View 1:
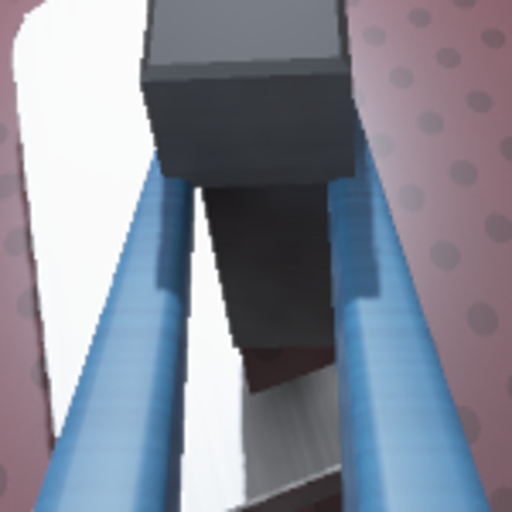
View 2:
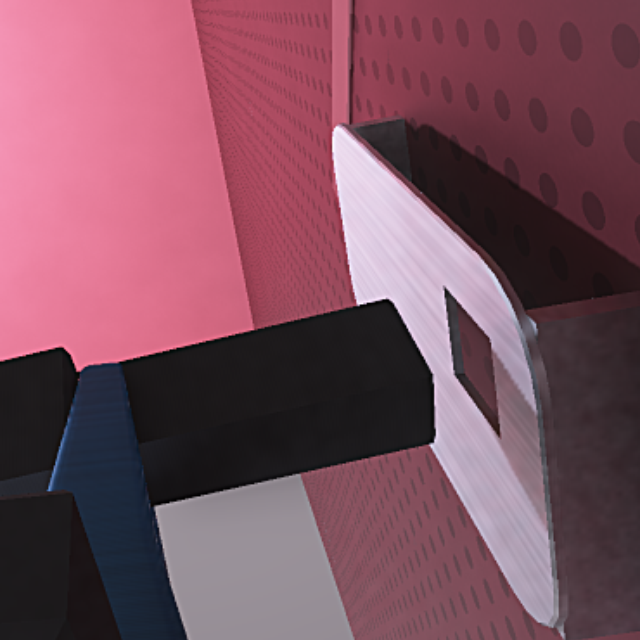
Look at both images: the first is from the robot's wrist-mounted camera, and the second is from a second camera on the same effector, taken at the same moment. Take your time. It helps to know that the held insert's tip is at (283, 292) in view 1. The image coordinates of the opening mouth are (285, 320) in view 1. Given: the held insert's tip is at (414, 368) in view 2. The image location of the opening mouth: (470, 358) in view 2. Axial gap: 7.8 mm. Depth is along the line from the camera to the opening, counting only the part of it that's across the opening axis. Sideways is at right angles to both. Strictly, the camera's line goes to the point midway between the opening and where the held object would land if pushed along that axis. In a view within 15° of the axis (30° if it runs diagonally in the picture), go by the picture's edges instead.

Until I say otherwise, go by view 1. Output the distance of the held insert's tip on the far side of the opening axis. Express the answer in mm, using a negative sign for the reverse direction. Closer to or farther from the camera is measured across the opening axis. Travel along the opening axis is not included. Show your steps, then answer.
View 1: tip at (283, 292), opening at (285, 320)
View 2: tip at (414, 368), opening at (470, 358)
Let g be the gap along the axis, d the offset away from view 1's camera, and s the offset to the right in view 1
s ≈ -0.1 mm
In view 1 it looks 3.2 mm out along the axis: 0.41 g + 0.91 d = 3.2
In view 2 it looks 7.5 mm out along the axis: 0.96 g + 0.18 d - 0.22 s = 7.5
Solving: g = 7.8 mm, d = 0.0 mm
Final answer: 0.0
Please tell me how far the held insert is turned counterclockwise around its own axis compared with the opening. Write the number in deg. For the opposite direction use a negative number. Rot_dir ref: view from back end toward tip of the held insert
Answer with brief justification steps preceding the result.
Across its tip, its midline runs from (238, 294) to (328, 291)
Matched to the opening, that would run from (240, 309) to (326, 276)
So it's rolled about 18° clockwise
Final answer: -18
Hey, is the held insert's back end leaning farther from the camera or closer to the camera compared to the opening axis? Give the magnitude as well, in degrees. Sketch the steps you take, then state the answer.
If it were straight, the held insert would be seen about 25° from end-on
It's seen about 23° from end-on
Its back end leans 25 - 23 = 2° closer to the camera, so its tip points farther from the camera
Final answer: Closer, 2 degrees
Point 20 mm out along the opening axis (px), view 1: (282, 248)
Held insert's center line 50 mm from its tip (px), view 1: (258, 89)
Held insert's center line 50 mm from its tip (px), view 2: (70, 447)
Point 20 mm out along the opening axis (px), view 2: (327, 382)
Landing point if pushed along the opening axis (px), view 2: (470, 358)
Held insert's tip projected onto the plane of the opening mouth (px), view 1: (284, 319)
